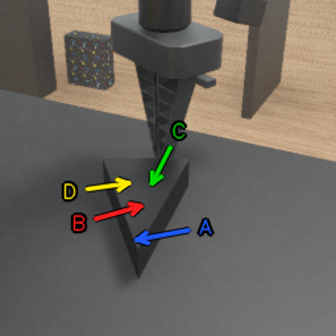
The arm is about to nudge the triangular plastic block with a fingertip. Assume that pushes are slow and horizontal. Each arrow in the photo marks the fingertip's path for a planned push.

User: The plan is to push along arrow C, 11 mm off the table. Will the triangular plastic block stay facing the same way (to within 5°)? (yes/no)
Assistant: yes

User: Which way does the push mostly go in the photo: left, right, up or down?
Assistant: down

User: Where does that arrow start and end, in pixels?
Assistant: From [170, 147] to [152, 183]
